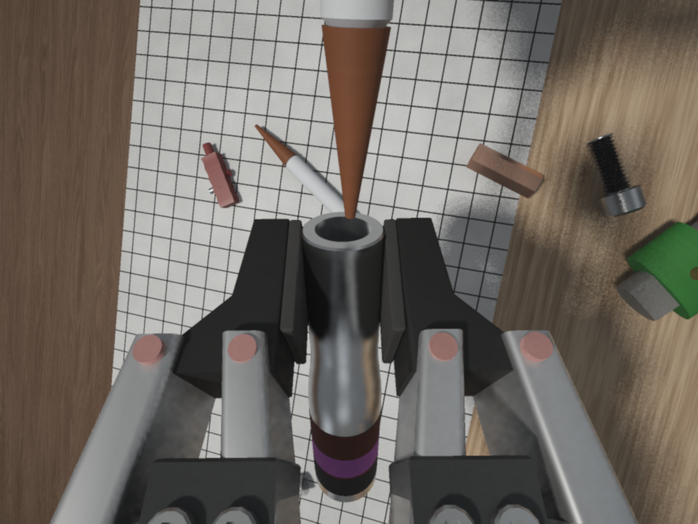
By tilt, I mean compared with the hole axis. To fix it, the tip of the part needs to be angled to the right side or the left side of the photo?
It needs to be angled to the right side.

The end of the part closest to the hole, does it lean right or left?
It leans left.

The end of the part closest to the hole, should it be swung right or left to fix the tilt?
It should be swung right.

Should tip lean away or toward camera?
toward

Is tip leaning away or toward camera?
away

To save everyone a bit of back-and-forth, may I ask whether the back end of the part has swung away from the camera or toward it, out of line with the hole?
Toward

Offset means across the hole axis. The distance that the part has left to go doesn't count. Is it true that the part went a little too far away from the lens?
No

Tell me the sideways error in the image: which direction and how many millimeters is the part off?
Right, 1.5 mm

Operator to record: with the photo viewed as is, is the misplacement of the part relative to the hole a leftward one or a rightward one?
Rightward
